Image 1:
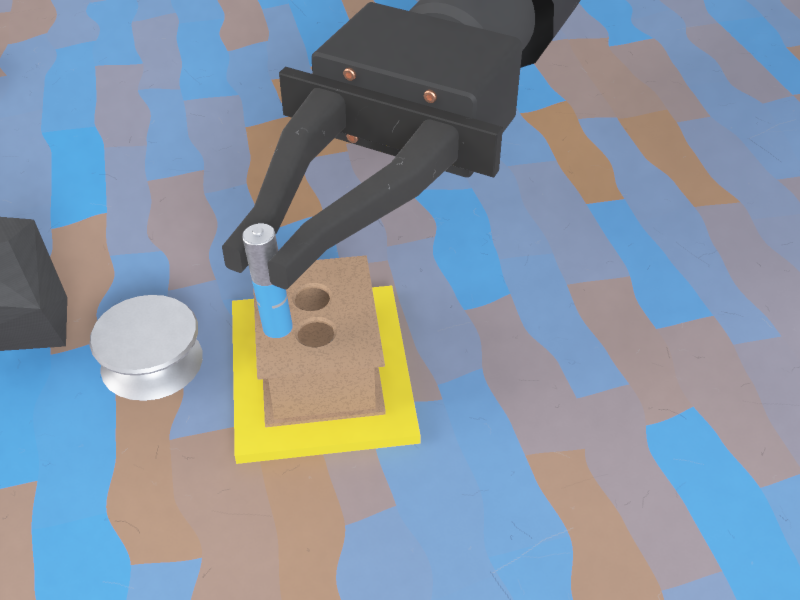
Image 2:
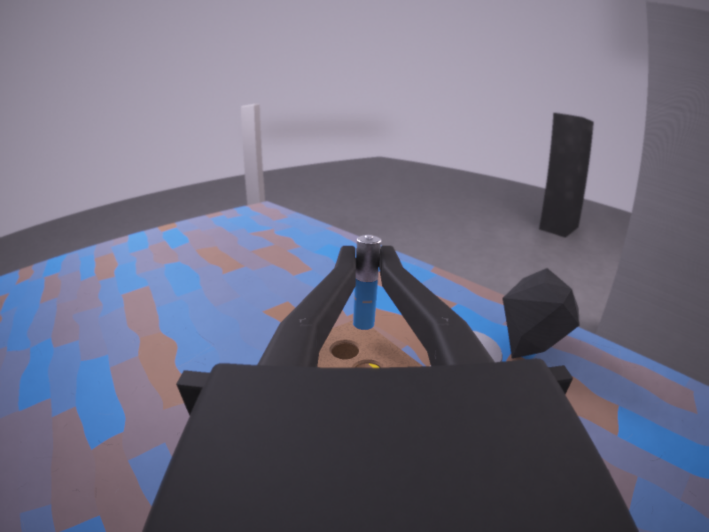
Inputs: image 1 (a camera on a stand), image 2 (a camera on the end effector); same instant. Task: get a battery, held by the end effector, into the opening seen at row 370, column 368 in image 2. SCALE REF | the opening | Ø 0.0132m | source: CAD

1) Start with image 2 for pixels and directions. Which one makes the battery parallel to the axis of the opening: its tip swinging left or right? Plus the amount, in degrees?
right, 2°
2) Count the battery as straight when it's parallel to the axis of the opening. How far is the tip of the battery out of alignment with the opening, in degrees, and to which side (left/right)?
2 degrees, left
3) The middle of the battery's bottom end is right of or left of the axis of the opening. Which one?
left
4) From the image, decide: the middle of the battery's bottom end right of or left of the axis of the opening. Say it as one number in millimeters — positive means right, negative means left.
-2.5
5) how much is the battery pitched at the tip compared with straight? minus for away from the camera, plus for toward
+2°
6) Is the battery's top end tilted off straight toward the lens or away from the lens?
Away from the lens, 2 degrees.
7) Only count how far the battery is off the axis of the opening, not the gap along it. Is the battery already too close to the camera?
No
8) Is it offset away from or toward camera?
Away
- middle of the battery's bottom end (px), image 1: (278, 327)
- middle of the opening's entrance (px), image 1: (312, 296)
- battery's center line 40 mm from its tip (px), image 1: (260, 242)
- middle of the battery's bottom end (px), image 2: (363, 324)
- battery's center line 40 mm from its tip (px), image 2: (368, 247)
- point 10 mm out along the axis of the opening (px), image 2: (368, 352)
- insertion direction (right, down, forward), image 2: [0.00, 0.91, 0.42]
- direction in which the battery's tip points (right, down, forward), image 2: [-0.04, 0.92, 0.39]
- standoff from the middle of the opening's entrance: 7.3 mm
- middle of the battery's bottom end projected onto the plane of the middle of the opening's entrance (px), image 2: (363, 336)
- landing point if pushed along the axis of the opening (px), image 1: (279, 342)
